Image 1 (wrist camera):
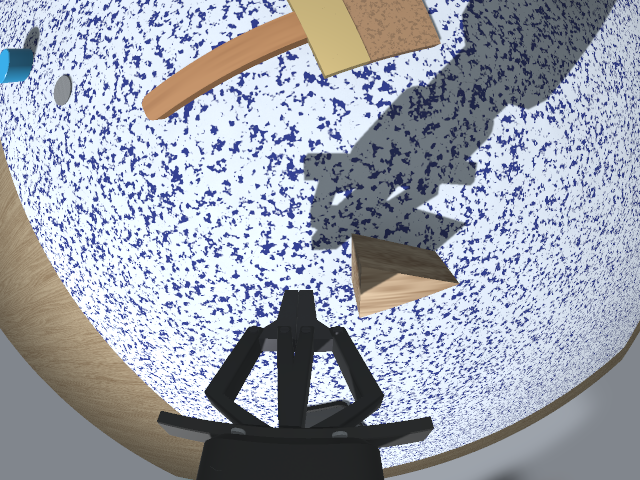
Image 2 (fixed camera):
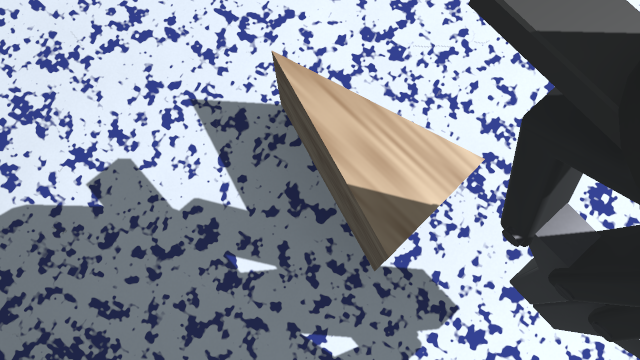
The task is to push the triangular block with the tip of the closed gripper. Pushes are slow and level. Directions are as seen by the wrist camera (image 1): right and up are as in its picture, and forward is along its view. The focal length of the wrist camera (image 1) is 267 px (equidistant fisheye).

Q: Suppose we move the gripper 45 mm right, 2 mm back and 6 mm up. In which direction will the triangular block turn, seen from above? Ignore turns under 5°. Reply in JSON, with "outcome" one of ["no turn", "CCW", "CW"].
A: {"outcome": "no turn"}

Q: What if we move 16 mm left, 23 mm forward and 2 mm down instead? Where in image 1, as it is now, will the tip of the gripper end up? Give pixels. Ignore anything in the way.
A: [279, 291]

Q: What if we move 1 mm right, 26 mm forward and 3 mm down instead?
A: [303, 293]

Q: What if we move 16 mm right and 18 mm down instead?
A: [325, 324]

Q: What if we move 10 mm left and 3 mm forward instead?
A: [283, 295]

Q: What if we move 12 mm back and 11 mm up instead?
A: [297, 281]

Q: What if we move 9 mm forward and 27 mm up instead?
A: [300, 251]

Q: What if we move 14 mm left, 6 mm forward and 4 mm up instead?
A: [277, 288]
